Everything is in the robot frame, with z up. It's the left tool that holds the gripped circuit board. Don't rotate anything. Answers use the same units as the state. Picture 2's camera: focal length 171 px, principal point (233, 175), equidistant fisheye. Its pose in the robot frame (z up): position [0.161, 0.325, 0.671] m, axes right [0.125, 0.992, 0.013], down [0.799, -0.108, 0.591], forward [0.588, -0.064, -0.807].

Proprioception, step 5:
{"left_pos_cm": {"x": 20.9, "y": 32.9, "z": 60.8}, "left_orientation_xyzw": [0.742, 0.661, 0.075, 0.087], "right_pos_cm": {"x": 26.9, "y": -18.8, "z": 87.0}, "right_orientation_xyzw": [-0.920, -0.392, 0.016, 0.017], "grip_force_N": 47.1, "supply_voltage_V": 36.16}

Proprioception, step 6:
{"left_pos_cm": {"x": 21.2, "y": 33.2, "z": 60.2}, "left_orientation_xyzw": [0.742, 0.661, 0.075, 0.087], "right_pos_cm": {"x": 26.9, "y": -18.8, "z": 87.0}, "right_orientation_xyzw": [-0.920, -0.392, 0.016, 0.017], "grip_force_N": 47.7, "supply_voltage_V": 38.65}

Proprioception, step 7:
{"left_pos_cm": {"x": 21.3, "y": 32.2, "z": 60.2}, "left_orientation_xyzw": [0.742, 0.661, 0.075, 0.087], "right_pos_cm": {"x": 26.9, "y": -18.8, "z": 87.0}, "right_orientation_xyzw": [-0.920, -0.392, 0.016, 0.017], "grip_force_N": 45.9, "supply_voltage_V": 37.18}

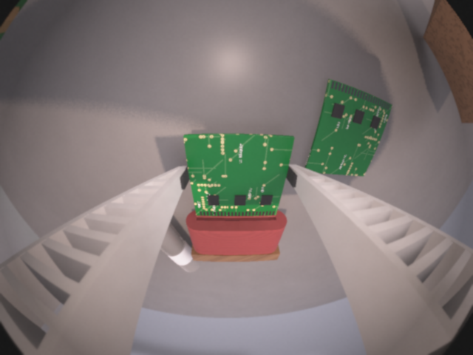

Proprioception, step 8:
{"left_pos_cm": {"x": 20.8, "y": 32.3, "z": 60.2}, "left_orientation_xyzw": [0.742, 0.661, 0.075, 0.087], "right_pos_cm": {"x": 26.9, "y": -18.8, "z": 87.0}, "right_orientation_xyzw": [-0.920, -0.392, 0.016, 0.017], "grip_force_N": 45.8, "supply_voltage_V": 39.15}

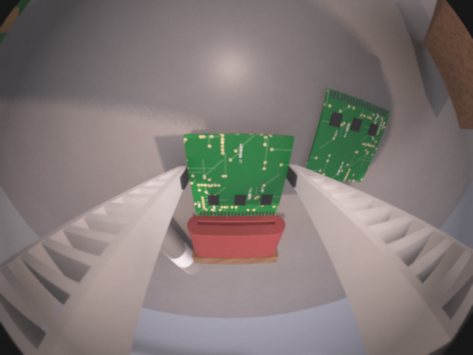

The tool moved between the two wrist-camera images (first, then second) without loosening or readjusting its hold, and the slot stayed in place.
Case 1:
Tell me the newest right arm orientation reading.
[-0.920, -0.392, 0.016, 0.017]
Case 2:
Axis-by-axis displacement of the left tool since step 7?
{"x": -0.5, "y": 0.1, "z": 0.0}
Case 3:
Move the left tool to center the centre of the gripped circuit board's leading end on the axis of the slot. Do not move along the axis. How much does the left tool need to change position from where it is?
{"x": 0.0, "y": 0.0, "z": 0.0}
